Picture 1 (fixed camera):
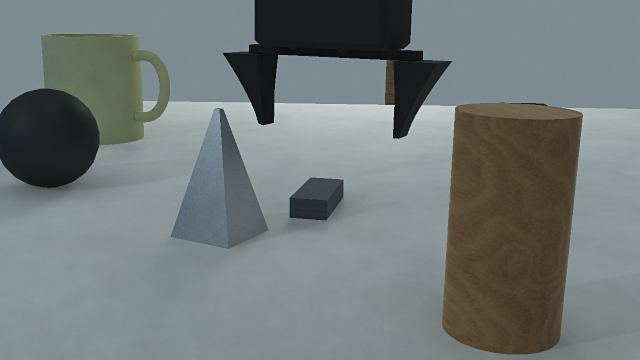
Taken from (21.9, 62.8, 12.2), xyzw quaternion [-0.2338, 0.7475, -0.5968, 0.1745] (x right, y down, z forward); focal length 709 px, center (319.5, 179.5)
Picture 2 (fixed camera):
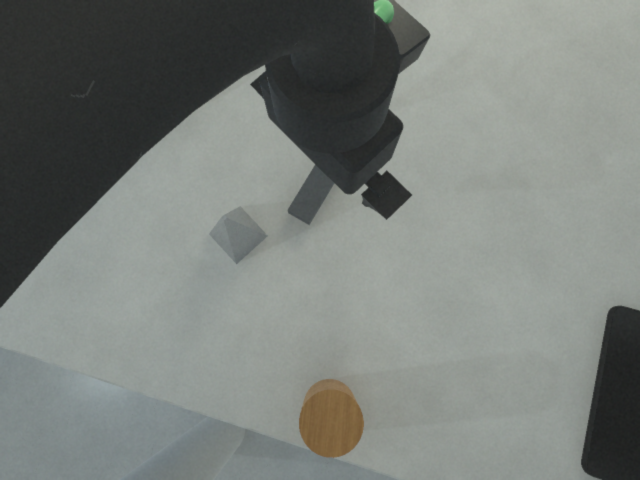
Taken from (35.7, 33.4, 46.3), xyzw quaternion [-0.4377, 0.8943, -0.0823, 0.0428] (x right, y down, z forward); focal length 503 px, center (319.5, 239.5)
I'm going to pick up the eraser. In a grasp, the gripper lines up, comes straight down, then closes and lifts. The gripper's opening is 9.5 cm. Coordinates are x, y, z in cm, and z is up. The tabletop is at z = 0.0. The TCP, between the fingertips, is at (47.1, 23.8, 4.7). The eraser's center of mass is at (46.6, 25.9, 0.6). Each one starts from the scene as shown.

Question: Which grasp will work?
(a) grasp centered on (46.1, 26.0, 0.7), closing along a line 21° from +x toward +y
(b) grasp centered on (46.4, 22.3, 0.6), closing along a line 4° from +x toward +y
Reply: (a)

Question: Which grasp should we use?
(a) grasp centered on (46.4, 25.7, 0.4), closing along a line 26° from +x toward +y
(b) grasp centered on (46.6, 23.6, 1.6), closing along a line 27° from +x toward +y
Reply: (a)

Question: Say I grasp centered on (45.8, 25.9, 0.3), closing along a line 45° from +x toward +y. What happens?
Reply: It's held firmly, and lifts cleanly.

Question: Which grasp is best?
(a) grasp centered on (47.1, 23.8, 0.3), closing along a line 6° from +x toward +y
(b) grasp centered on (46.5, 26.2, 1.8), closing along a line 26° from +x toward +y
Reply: (a)

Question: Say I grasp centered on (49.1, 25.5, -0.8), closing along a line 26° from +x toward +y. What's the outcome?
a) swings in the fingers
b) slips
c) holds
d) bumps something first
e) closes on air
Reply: d
